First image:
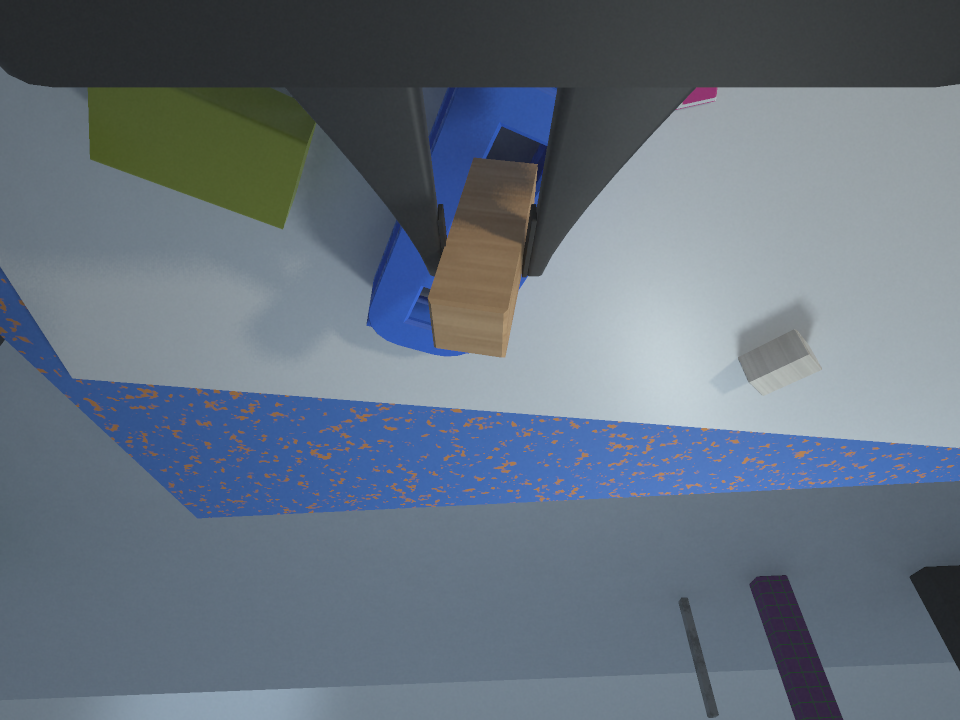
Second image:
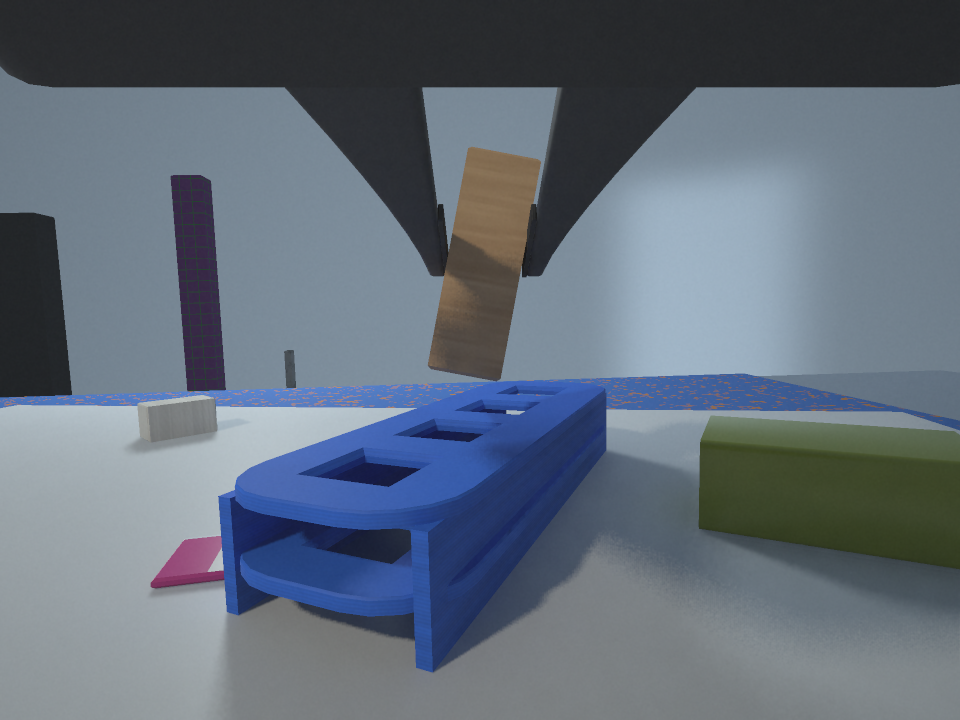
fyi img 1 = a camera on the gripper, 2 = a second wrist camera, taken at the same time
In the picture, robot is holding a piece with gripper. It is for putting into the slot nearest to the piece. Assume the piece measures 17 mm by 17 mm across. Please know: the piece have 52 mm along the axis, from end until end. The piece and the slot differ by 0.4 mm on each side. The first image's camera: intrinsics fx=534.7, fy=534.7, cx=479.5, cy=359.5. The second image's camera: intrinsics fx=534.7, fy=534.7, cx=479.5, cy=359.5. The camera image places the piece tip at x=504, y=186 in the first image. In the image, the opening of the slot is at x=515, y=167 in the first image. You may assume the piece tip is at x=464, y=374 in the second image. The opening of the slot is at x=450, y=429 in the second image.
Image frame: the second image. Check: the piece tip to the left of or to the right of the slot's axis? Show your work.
Leading end at x=464, y=374, slot at x=450, y=429
Gap along the axis ≈ 14.2 mm
Pushed straight in, it lands at x=465, y=430
Its miss has a component of 15.7 px to the right
Scale that way ≈ 4.0 px/mm
Offset = 15.7 / 4.0 = 3.9 mm
Answer: Right
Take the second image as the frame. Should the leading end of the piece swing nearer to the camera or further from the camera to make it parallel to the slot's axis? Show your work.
If it were straight, the piece would be seen about 83° from end-on
It's seen about 88° from end-on
Its back end leans 88 - 83 = 5° further from the camera, so its leading end points nearer to the camera
Answer: Further
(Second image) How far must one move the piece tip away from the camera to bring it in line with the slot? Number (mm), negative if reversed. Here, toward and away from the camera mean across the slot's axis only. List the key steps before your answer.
The second image: leading end at x=464, y=374, slot at x=450, y=429
The first image: leading end at x=504, y=186, slot at x=515, y=167
Let g be the gap along the axis, d the offset away from the second image's camera, and s the offset to the right in the second image
s ≈ 3.9 mm
In the second image it looks 13.2 mm out along the axis: 0.98 g + 0.22 d = 13.2
In the first image it looks 4.5 mm out along the axis: 0.5 g + 0.86 d - 0.11 s = 4.5
Solving: g = 14.0 mm, d = -2.4 mm
Answer: +2.4
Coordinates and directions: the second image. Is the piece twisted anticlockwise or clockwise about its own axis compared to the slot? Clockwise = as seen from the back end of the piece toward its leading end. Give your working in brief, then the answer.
Across its leading end, its midline runs from x=433, y=368 to x=495, y=379
Matched to the slot, that would run from x=437, y=368 to x=493, y=380
So it's rolled about 24° anticlockwise
Answer: Anticlockwise
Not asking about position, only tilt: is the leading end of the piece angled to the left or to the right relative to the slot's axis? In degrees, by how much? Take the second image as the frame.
Left, 12°
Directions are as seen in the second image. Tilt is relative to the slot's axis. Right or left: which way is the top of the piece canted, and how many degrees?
Right, 12 degrees
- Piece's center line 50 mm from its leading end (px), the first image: x=469, y=324
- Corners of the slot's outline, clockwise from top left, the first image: x=501, y=128, x=556, y=152, x=527, y=201, x=476, y=181
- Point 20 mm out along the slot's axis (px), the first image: x=520, y=205
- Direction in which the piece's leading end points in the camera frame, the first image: [0.18, -0.80, 0.57]
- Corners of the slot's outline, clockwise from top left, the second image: x=401, y=434, x=436, y=419, x=496, y=424, x=466, y=440
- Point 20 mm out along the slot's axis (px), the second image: x=447, y=350
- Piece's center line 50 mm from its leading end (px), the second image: x=501, y=173
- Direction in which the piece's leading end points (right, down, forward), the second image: [-0.18, 0.98, 0.01]
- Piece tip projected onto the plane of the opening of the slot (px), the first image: x=502, y=160
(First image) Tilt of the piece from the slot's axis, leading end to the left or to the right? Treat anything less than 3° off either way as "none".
Right
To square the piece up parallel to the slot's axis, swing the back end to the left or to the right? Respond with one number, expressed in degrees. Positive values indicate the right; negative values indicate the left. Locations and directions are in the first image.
+13
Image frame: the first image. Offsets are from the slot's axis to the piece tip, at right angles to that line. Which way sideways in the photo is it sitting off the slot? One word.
left
